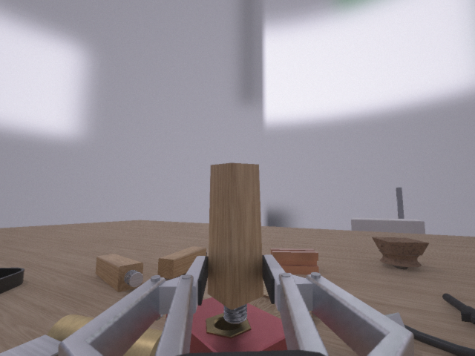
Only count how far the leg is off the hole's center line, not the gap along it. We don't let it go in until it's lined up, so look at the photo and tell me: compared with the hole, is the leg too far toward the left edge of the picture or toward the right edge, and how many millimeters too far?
Toward the right edge, 5.1 mm
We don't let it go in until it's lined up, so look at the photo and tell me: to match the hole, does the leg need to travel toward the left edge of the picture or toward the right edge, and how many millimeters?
Toward the left edge, 5.1 mm
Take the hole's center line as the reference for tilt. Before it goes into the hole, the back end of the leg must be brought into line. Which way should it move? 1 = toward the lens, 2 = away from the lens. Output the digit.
2
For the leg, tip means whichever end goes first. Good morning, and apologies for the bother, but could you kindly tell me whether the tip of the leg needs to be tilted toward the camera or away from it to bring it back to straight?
Toward
